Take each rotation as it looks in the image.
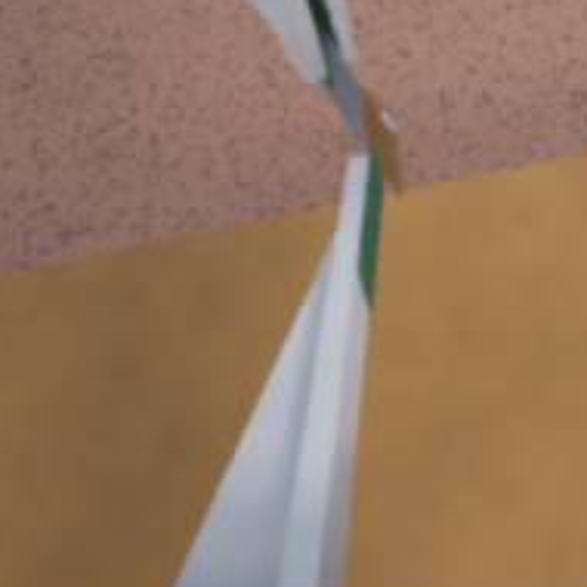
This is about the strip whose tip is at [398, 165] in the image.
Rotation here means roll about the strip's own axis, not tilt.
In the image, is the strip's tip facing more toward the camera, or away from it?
toward

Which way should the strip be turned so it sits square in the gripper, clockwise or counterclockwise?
counterclockwise
